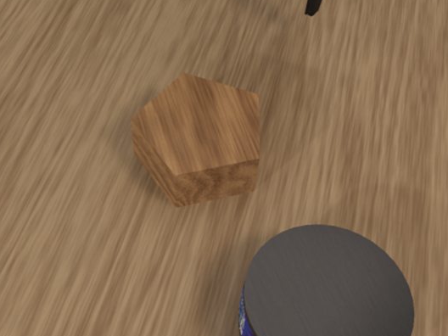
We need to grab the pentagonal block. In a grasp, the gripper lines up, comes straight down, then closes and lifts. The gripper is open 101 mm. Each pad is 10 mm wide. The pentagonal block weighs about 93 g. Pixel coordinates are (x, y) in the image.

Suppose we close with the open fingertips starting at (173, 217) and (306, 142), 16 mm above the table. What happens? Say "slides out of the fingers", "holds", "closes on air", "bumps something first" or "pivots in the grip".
slides out of the fingers
